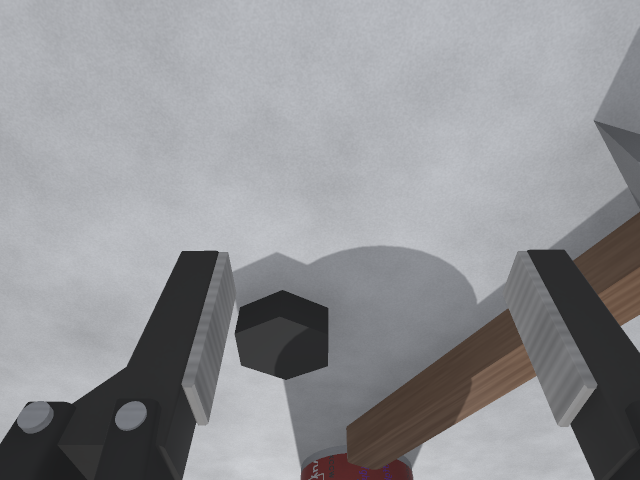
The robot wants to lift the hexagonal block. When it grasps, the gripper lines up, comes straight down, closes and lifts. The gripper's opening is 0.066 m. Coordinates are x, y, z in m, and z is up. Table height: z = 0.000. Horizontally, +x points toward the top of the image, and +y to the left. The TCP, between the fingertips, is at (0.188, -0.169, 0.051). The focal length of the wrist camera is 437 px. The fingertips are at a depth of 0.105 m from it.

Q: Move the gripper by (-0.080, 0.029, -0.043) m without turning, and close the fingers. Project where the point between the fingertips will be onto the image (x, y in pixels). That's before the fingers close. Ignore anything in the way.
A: (282, 335)

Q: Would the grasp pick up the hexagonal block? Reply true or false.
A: true
